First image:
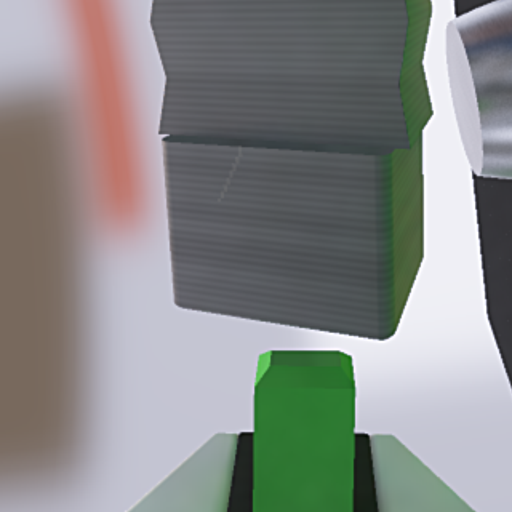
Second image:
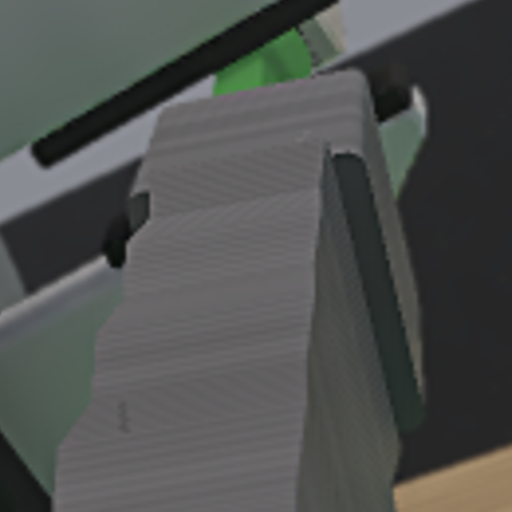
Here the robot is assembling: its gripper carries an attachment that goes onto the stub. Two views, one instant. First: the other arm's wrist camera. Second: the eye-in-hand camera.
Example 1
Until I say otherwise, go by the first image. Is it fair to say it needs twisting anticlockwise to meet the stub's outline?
Yes
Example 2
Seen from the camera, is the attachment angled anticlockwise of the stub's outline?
No
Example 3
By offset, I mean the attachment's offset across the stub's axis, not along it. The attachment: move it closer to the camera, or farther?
Closer
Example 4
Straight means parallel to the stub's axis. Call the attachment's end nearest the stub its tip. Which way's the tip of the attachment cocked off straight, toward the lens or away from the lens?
Away
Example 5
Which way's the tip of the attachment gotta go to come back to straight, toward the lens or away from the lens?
Toward
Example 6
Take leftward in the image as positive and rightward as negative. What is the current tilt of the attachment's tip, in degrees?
-3°
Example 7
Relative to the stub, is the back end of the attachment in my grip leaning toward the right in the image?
No
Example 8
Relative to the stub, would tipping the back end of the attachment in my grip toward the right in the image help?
Yes
